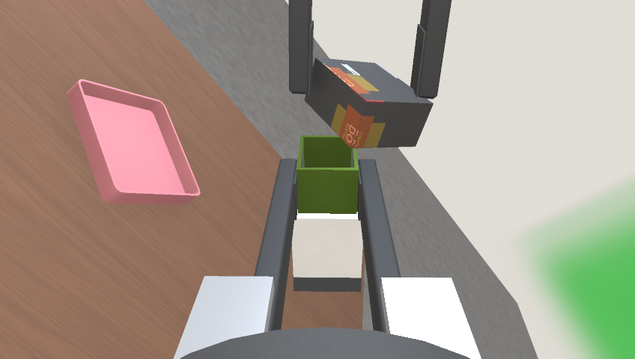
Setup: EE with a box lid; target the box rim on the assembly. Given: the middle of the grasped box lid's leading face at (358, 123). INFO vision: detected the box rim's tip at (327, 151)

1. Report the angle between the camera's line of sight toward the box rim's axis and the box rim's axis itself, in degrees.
63 deg
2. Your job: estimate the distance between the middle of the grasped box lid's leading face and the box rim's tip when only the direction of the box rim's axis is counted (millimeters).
12.6 mm
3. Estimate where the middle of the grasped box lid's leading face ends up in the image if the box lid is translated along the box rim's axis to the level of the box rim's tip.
(357, 152)
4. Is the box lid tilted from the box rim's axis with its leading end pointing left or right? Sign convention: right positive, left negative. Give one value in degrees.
-15
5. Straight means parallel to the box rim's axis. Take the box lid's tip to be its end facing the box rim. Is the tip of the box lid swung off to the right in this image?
No.
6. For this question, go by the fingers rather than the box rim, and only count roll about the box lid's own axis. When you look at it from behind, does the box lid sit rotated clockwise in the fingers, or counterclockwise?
counterclockwise
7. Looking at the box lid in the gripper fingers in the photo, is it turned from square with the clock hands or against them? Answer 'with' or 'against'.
against
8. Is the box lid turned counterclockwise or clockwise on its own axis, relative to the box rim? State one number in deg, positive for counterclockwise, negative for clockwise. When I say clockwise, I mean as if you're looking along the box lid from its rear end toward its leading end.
29
